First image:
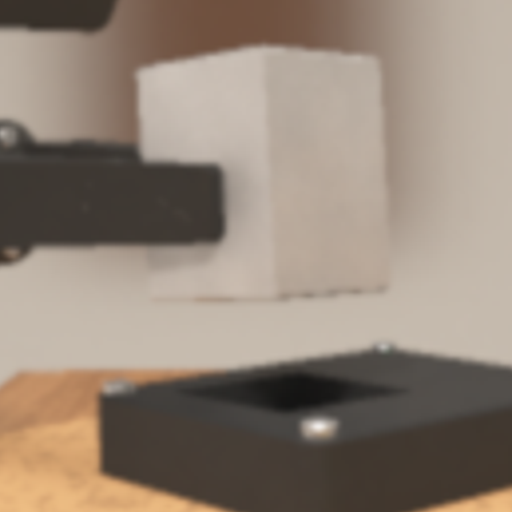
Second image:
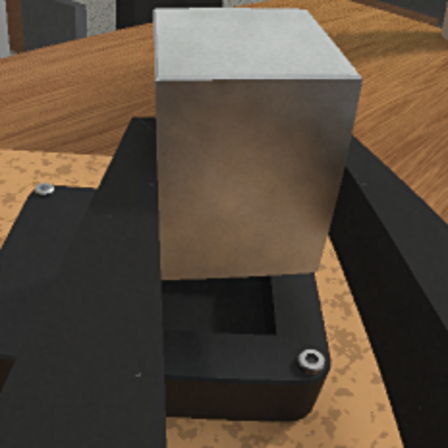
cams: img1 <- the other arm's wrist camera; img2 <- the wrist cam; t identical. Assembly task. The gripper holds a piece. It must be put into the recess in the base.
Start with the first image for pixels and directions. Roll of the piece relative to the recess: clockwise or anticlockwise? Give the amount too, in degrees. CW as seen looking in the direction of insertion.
Anticlockwise, 6°
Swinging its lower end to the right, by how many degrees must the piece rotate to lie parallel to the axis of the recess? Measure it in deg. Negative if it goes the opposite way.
-2
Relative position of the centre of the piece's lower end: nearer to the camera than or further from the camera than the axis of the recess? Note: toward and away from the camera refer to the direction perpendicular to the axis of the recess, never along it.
Nearer
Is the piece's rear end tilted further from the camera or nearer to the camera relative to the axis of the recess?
Further
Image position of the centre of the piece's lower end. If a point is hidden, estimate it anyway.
[270, 295]
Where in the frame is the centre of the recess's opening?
[292, 391]
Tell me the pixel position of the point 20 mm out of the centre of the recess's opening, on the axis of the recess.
[291, 294]
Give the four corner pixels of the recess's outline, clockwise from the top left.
[171, 391], [298, 371], [414, 391], [284, 414]
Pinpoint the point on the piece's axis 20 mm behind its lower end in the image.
[265, 197]
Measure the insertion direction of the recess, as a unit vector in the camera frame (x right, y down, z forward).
[0.02, 0.97, 0.26]
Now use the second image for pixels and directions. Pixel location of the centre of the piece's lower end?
[230, 224]
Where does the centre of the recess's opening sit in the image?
[205, 281]
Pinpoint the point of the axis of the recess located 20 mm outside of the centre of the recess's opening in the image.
[211, 221]
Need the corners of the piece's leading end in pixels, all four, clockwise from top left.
[159, 183], [283, 180], [314, 272], [162, 279]
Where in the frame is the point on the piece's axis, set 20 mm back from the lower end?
[236, 155]
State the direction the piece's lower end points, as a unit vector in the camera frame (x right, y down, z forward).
[0.02, 0.83, 0.56]
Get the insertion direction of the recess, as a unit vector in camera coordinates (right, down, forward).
[-0.01, 0.87, 0.50]
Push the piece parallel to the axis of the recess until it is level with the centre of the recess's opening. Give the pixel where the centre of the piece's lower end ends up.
[223, 284]
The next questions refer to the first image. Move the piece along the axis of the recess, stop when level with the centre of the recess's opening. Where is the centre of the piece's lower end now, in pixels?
[272, 393]
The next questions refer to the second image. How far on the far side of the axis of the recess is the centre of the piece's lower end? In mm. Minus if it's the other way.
-0.6
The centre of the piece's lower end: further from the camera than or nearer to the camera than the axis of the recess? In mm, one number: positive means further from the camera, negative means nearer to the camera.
-0.6
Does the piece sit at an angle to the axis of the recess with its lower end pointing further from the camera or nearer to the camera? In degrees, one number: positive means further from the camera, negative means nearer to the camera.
5
